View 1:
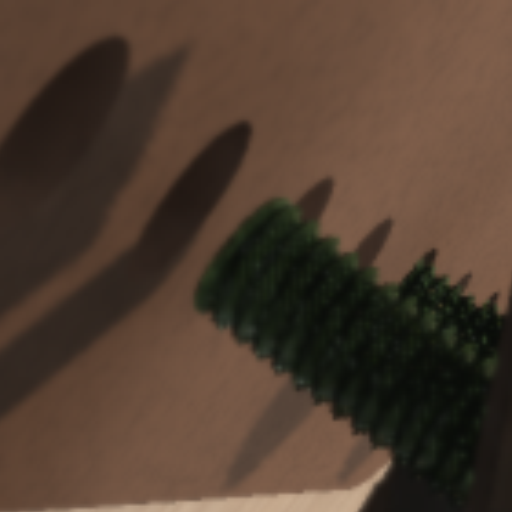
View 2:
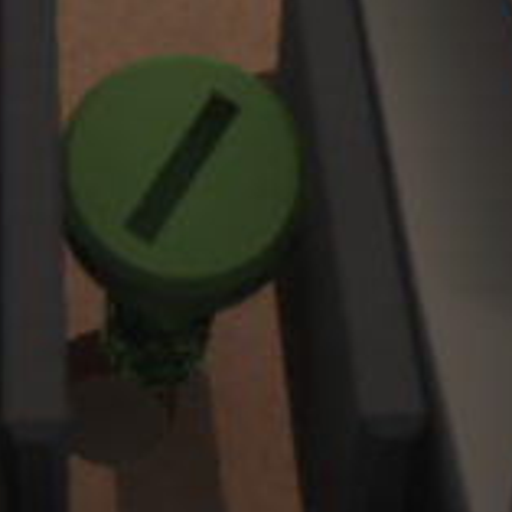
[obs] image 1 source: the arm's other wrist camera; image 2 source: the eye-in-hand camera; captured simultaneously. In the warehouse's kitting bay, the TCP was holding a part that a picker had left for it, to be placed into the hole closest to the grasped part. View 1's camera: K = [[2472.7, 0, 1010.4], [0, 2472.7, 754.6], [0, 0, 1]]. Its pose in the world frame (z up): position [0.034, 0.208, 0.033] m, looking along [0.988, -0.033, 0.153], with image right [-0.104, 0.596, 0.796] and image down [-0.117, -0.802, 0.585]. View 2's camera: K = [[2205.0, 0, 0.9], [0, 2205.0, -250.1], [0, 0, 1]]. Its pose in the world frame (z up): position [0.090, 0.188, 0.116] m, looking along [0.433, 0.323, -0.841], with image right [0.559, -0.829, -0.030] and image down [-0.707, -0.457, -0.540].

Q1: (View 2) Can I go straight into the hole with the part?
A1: Not yet. Move the part 1.9 mm left and 2.4 mm closer to the camera. Then push it straight in.
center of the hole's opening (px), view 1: [190, 202]
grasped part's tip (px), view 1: [237, 251]
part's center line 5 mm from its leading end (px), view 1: [360, 347]
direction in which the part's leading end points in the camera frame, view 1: [-0.78, -0.62, -0.13]
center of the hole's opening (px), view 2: [108, 395]
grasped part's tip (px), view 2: [153, 338]
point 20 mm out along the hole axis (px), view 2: [114, 244]
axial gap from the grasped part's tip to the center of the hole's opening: 1.4 mm
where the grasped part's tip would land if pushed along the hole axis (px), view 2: [153, 348]
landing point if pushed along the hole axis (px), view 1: [201, 224]
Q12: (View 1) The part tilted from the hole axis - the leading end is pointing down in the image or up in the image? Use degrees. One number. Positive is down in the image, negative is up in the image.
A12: -2
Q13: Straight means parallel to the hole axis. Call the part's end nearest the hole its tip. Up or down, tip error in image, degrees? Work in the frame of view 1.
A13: Up 2°
